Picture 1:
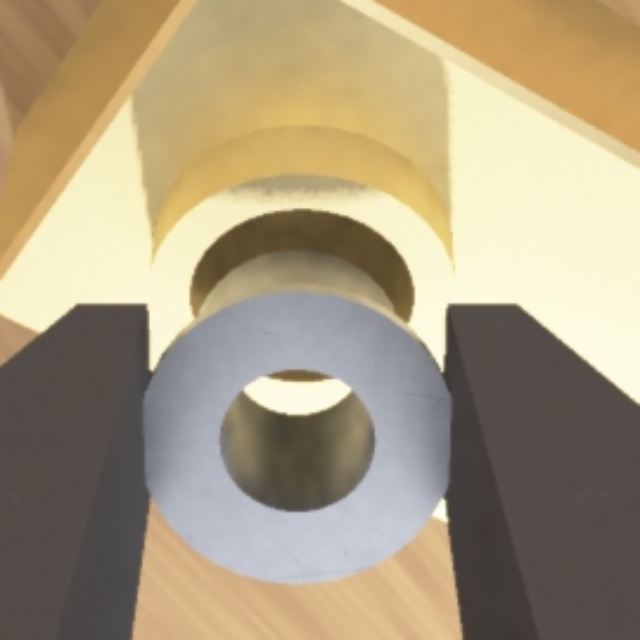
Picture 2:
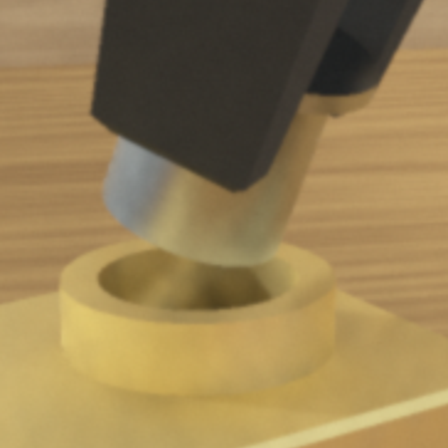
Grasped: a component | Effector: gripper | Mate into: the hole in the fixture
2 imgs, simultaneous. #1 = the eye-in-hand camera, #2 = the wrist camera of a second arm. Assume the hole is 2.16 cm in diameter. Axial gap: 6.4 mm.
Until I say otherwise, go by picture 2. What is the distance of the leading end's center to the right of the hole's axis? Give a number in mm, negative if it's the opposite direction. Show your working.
Leading end at (191, 216), hole at (197, 276)
Gap along the axis ≈ 6.4 mm
Pushed straight in, it lands at (191, 274)
Its miss has a component of 6.0 px to the left
Scale that way ≈ 9.32 px/mm
Offset = 6.0 / 9.32 = 0.6 mm
=> -0.6
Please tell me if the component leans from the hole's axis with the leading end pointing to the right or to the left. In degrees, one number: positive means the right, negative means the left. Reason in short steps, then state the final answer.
Leading end at (191, 216)
10 mm back along its center line: (220, 132)
If it were straight, that would be at (190, 123)
The difference has a component of 30.0 px to the right
At about 9.63 px/mm, that's 30.0 / 9.63 = 3.1 mm
Its rear end leans asin(3.1 / 10) = 18° that way, so its leading end points to the left
=> -18
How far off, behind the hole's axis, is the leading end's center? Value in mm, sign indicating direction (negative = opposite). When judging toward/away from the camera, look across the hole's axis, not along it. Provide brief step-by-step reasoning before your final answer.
Picture 2: leading end at (191, 216), hole at (197, 276)
Picture 1: leading end at (297, 349), hole at (302, 299)
Let g be the gap along the axis, d the offset away from picture 2's camera, and s the offset to the right in picture 2
s ≈ -0.6 mm
In picture 2 it looks 6.3 mm out along the axis: 0.95 g + 0.32 d = 6.3
In picture 1 it looks -0.4 mm across the axis (right is positive): -0.92 d - 0.4 s = -0.4
Solving: g = 6.4 mm, d = 0.7 mm
=> 0.7
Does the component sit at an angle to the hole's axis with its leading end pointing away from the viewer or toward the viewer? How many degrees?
9° away
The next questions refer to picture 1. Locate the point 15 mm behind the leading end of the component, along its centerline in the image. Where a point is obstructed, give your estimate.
(297, 412)
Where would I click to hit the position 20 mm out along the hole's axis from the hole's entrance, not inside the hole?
(300, 444)
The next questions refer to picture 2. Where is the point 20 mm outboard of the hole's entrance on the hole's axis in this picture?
(196, 91)
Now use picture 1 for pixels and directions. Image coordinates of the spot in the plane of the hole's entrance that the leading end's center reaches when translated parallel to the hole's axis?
(297, 306)
